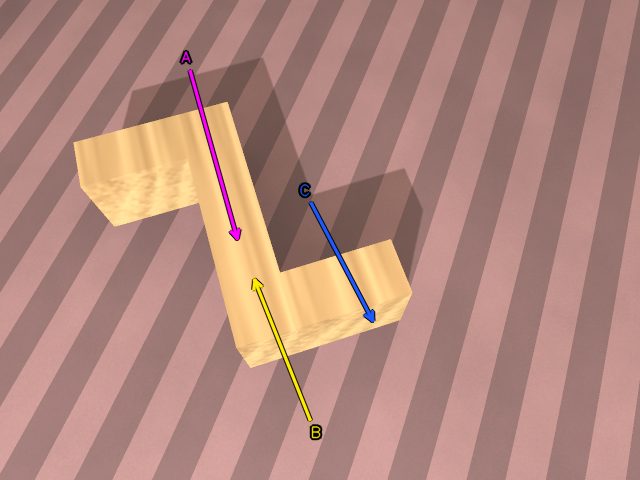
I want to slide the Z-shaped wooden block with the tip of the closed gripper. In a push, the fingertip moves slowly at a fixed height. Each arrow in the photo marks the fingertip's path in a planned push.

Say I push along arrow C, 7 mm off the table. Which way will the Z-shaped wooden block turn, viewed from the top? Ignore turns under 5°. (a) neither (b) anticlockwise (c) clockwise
c
